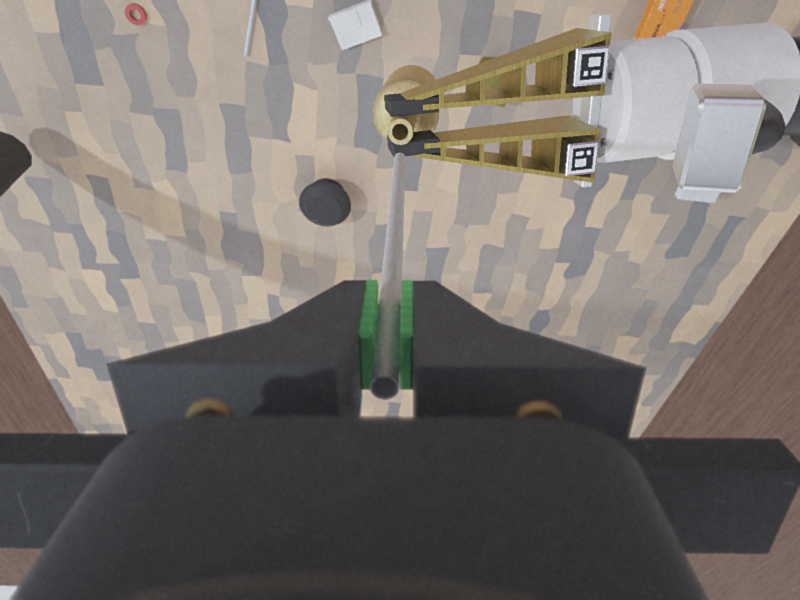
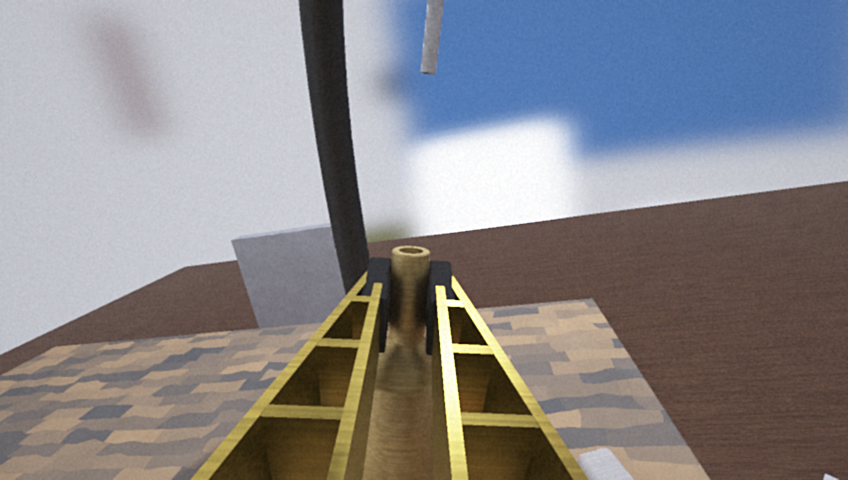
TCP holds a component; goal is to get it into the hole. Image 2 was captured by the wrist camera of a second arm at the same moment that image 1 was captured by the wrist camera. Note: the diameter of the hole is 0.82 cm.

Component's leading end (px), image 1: [399, 158]
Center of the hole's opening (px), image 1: [400, 132]
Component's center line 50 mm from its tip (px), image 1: [397, 193]
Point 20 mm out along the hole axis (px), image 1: [396, 142]
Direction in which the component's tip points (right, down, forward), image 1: [0.00, -0.46, 0.89]
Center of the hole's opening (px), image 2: [411, 250]
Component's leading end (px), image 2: [428, 73]
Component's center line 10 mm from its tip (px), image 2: [432, 34]
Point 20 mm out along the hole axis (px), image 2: [414, 190]
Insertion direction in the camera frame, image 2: [-0.06, 0.97, 0.22]
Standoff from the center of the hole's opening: 54.1 mm
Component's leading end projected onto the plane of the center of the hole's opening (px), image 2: [417, 254]
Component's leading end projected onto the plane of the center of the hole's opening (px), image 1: [408, 127]

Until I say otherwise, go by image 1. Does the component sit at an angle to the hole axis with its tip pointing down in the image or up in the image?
Down

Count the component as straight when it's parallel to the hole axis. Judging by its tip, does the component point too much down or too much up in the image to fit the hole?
down

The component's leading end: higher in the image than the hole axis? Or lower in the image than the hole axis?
Higher

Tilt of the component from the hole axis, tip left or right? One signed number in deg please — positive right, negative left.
-3.5

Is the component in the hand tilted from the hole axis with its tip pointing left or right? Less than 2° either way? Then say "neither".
Left
